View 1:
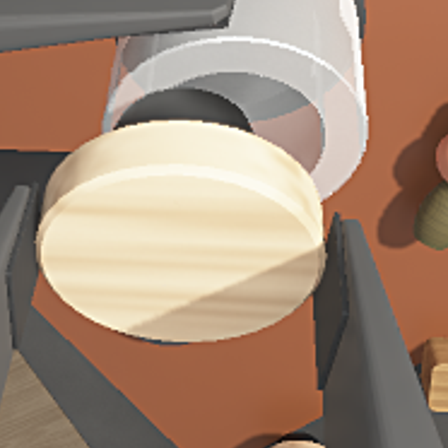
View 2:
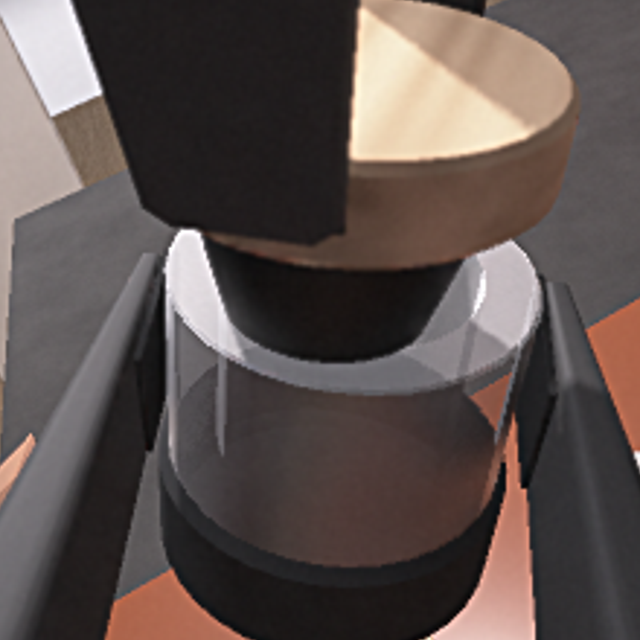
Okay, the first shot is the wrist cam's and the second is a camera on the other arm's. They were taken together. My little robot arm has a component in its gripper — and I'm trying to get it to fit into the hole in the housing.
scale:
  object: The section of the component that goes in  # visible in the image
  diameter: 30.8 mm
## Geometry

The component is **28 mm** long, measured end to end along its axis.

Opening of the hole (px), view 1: (229, 142)
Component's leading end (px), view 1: (182, 139)
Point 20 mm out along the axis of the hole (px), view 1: (225, 233)
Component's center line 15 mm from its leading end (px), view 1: (179, 205)
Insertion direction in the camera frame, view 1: [0.17, -0.77, 0.61]
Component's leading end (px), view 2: (325, 300)
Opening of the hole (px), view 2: (351, 268)
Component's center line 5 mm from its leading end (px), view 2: (329, 262)
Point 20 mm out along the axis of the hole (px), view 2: (369, 112)
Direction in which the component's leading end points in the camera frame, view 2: [-0.01, 0.80, 0.60]
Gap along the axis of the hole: 0.6 mm
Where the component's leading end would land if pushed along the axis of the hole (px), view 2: (324, 304)
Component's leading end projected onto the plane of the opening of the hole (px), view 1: (182, 137)
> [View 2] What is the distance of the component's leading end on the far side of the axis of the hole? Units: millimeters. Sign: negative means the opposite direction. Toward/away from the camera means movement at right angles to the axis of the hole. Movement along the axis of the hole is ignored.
-7.6
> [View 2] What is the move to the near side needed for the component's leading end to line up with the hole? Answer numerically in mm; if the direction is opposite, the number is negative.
-7.6
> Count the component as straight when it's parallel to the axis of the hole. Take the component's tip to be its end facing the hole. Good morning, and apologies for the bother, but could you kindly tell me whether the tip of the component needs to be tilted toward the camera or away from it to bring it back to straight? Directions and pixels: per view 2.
Away
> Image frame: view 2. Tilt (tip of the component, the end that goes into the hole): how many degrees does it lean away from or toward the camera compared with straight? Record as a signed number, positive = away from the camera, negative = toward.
-2°
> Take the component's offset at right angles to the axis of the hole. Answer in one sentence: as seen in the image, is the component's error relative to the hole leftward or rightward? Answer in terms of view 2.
Its error is leftward.
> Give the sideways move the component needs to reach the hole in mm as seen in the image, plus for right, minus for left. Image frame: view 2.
+2.6 mm
